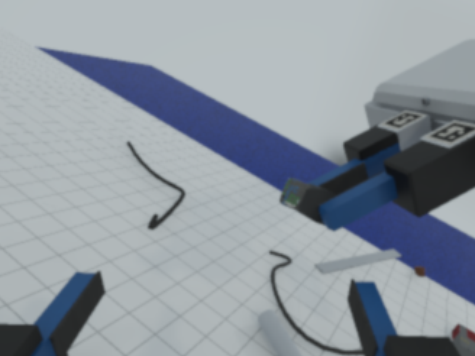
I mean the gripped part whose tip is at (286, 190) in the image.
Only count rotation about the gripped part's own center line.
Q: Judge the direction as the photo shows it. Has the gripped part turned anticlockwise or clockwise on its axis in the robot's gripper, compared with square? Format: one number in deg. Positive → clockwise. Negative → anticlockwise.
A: -8
